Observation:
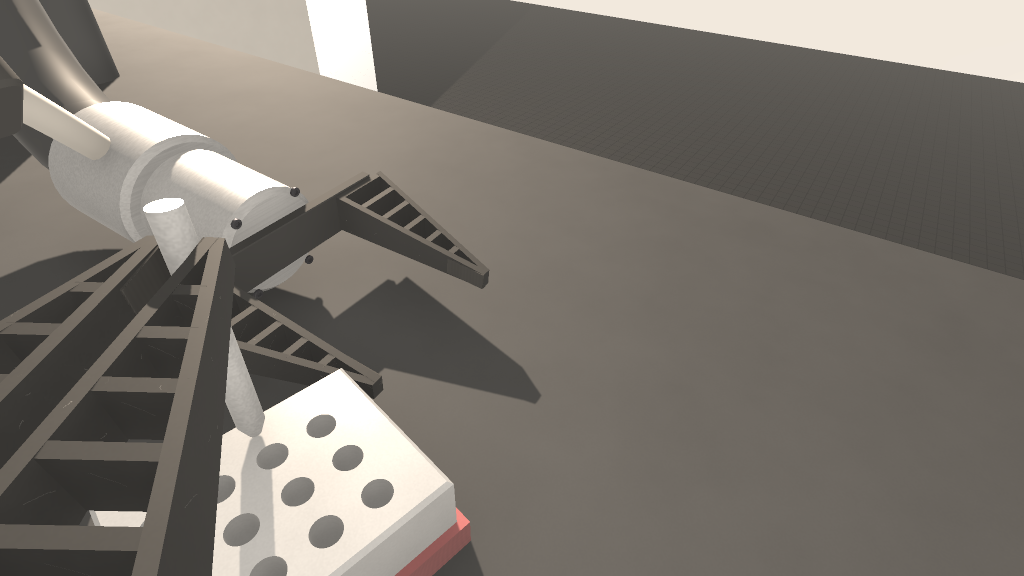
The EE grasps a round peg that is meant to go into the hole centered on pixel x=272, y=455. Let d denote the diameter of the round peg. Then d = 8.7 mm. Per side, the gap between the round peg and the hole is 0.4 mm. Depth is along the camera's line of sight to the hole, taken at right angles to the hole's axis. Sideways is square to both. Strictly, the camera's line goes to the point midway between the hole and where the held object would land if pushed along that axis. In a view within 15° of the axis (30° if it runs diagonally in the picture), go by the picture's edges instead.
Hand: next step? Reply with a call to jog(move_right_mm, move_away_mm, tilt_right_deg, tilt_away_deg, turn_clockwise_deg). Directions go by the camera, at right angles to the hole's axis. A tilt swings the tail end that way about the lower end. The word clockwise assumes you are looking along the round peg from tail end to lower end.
jog(1.8, -11.1, -1, -5, 0)
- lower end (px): x=255, y=432
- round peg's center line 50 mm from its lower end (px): x=204, y=307
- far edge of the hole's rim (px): x=267, y=445
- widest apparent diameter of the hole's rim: 35 px
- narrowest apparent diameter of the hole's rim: 23 px
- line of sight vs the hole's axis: 40°
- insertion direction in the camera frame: [-0.02, 0.78, 0.62]
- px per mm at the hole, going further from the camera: 2.5
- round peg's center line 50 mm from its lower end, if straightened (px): x=202, y=316
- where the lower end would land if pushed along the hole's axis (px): x=256, y=434
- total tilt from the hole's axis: 5°
